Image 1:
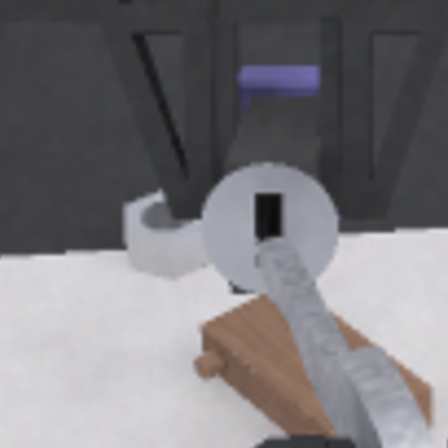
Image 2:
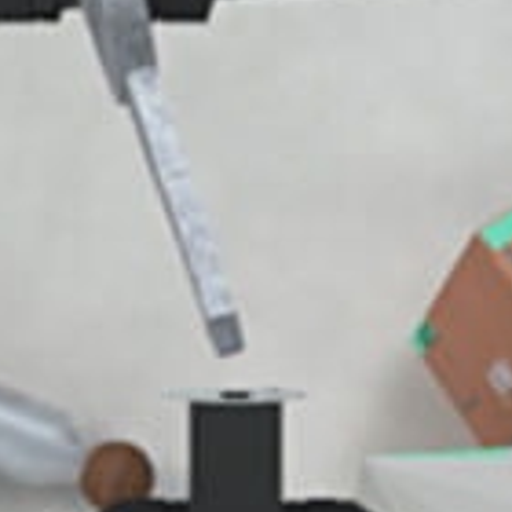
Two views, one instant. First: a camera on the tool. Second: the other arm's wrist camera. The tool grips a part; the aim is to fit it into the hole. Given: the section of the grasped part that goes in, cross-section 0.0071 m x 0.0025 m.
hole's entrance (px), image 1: [269, 230]
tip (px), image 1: [271, 254]
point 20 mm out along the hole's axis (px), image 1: [250, 306]
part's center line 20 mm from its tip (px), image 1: [332, 373]
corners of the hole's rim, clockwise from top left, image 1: [254, 193], [282, 193], [285, 267], [257, 267]
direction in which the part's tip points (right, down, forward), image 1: [-0.30, -0.53, 0.79]
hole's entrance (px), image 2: [235, 394]
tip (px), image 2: [231, 353]
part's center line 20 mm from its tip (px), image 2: [160, 147]
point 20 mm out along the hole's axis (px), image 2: [235, 167]
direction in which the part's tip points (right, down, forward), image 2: [0.32, 0.94, -0.09]
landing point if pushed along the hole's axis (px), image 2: [231, 393]
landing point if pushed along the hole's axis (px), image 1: [274, 242]
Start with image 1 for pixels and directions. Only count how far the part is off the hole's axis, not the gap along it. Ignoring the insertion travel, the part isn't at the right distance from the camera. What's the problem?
It's too far from the camera.
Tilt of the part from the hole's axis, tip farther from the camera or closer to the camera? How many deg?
7° closer
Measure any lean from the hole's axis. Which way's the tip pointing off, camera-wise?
Toward the camera.
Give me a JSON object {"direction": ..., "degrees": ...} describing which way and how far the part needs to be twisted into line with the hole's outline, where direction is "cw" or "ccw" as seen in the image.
{"direction": "cw", "degrees": 7}
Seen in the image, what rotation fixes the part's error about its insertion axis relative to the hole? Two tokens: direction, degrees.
clockwise 7
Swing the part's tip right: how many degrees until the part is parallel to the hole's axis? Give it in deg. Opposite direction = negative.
21
